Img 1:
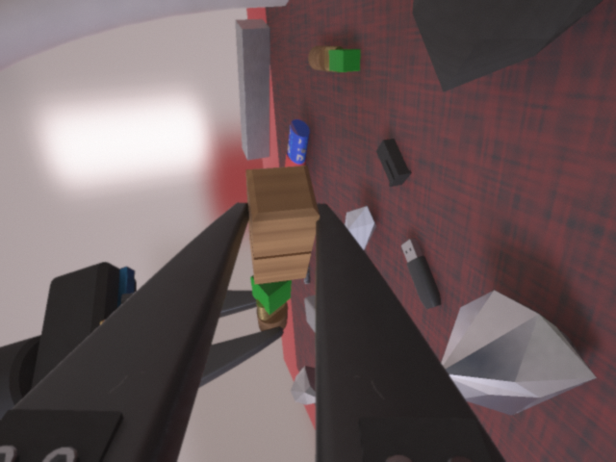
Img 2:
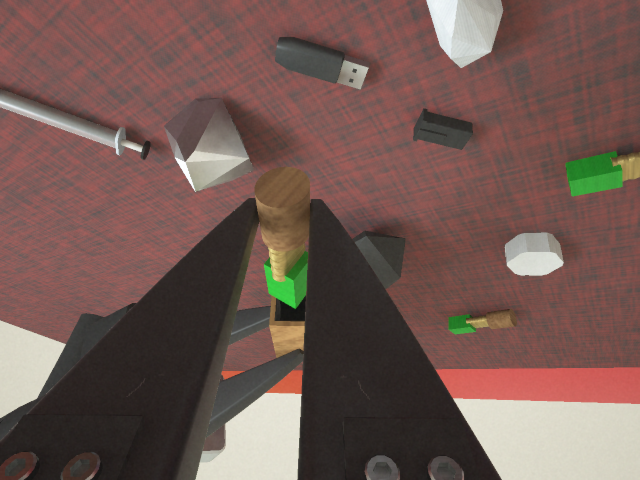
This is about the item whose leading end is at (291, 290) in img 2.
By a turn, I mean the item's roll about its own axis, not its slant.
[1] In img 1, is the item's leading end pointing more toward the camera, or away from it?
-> toward
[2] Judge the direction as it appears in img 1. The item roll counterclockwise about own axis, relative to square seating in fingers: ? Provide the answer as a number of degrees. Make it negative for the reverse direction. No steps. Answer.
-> 31
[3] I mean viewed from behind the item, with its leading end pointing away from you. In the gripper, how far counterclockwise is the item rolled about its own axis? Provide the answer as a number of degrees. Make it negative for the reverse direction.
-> -31
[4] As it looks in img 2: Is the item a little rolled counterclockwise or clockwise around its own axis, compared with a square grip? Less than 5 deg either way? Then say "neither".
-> clockwise
